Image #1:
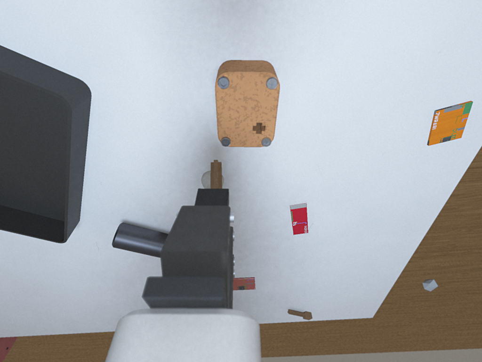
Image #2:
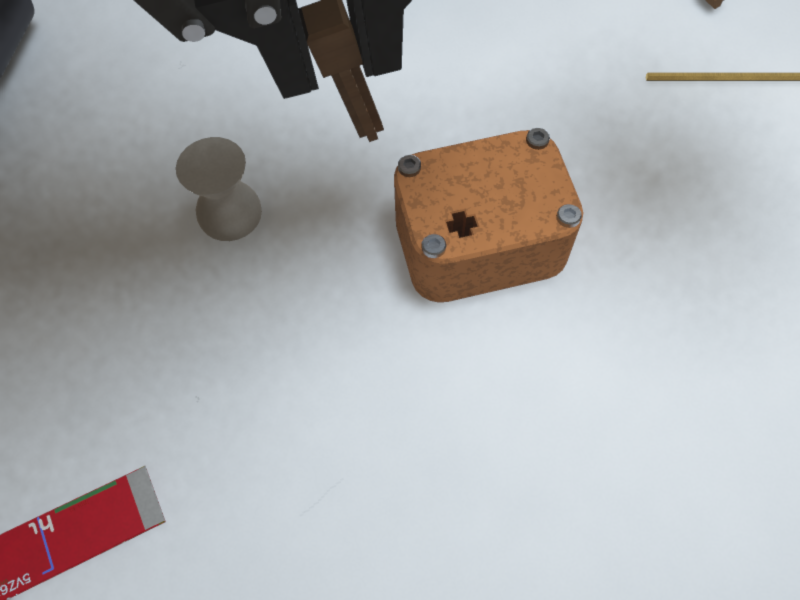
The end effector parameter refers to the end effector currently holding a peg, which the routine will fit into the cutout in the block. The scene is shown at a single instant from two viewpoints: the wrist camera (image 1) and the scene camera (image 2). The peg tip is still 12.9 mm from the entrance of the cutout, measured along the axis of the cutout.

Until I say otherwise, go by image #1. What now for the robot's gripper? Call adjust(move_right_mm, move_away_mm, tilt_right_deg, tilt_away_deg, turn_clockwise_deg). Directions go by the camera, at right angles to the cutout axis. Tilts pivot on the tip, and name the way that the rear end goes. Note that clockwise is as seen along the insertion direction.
adjust(28.6, -19.5, -4, -11, 0)
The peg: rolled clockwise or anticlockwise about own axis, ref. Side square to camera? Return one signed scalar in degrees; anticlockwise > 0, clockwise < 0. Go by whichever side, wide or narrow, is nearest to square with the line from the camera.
3.4
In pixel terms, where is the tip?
(216, 163)
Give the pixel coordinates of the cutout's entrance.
(259, 128)
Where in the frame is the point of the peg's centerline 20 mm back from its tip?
(216, 187)
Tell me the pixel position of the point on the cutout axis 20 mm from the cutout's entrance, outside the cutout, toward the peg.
(261, 145)
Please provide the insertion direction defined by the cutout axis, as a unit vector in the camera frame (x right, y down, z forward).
[-0.01, -0.66, 0.75]
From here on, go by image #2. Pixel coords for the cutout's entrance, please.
(461, 223)
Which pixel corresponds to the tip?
(370, 130)
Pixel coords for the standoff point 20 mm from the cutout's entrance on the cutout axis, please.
(465, 183)
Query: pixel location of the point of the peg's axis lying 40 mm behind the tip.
(332, 40)
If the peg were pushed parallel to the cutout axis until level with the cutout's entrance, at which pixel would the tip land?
(373, 157)
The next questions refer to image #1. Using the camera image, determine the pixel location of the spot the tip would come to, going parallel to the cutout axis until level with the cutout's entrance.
(217, 152)
